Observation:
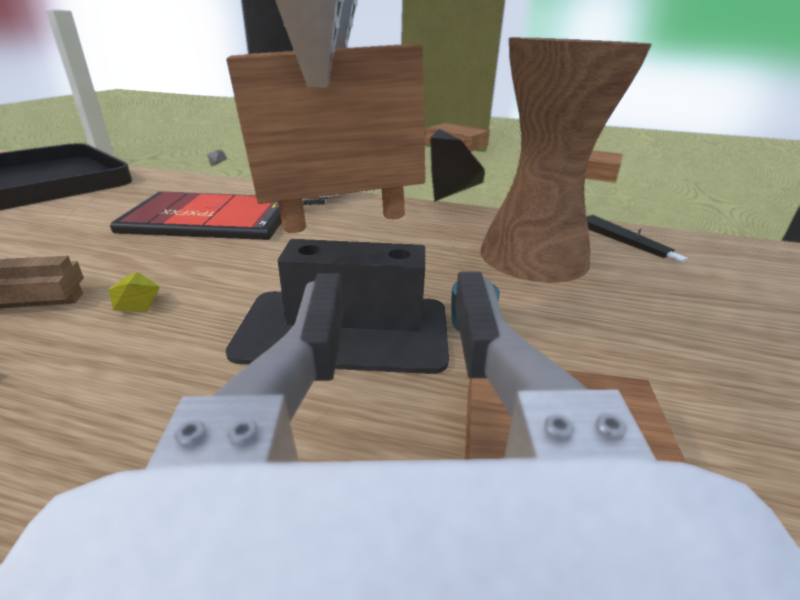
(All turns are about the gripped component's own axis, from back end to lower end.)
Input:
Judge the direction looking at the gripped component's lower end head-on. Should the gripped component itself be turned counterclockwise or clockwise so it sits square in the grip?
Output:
counterclockwise
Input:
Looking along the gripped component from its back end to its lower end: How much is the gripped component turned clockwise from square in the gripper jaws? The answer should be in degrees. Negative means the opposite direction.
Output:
-17
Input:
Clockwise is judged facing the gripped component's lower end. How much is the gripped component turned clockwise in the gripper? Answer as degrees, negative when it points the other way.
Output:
17
